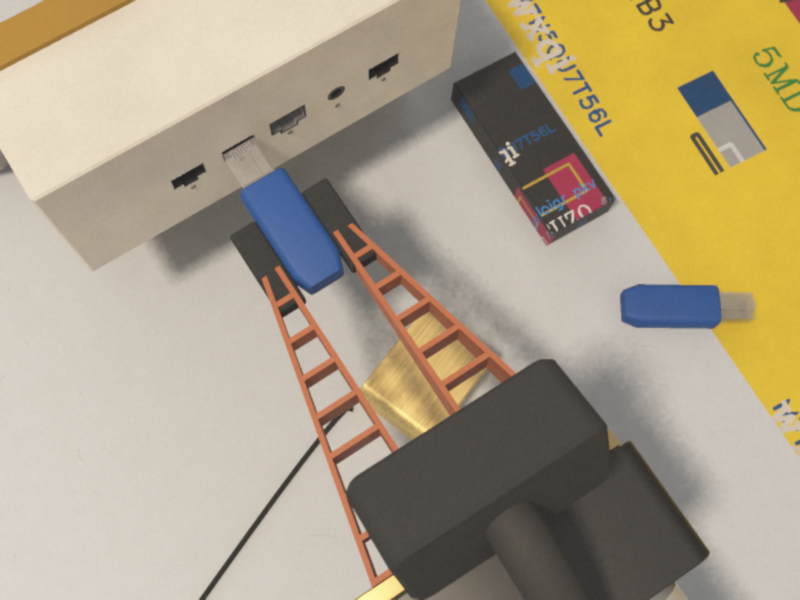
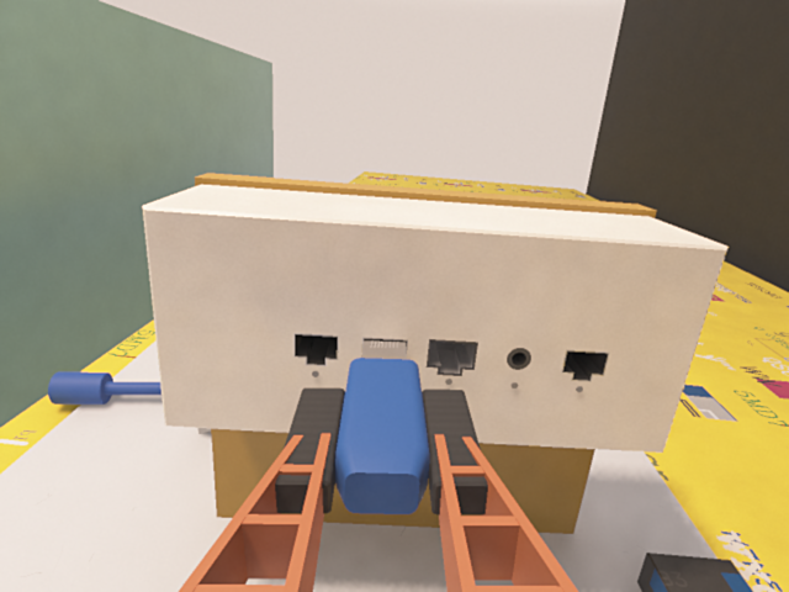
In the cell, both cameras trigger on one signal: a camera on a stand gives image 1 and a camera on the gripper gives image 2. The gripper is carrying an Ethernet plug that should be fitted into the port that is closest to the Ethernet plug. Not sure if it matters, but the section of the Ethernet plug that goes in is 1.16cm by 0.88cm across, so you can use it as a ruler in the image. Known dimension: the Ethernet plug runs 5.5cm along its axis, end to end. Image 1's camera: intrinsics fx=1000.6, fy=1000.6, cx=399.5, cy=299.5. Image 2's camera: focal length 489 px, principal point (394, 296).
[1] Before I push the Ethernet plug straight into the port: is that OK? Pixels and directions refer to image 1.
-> Yes. It's lined up and straight, so guide it straight in.
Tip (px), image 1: (239, 149)
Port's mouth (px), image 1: (238, 147)
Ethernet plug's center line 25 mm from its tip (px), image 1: (278, 208)
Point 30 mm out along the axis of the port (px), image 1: (285, 219)
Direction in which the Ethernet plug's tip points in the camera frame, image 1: [-0.54, -0.81, 0.23]
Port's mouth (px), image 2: (384, 350)
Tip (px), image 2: (384, 351)
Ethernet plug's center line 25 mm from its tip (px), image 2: (383, 400)
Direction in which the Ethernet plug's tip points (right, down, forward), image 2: [-0.01, -0.34, 0.94]
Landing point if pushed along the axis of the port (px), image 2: (384, 350)
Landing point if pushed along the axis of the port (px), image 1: (238, 148)
